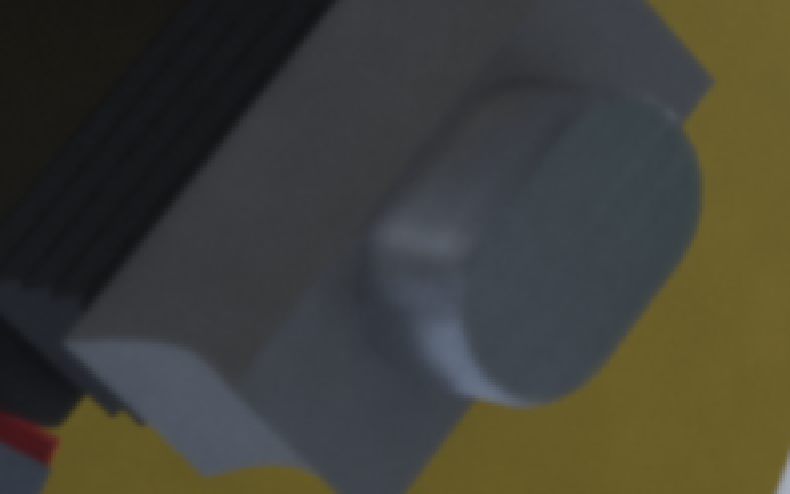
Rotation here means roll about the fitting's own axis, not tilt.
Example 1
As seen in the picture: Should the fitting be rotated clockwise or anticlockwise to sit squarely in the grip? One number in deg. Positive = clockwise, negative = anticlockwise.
-14.0
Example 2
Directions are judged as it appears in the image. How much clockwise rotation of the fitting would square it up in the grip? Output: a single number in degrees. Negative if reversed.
-14.0
